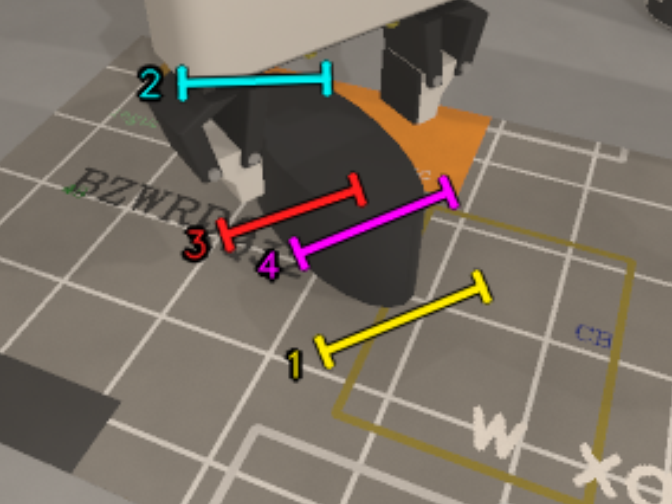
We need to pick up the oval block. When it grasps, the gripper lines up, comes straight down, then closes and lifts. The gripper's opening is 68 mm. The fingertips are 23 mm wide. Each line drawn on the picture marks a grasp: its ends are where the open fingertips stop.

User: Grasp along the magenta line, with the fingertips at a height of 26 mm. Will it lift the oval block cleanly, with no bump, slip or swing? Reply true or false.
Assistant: true
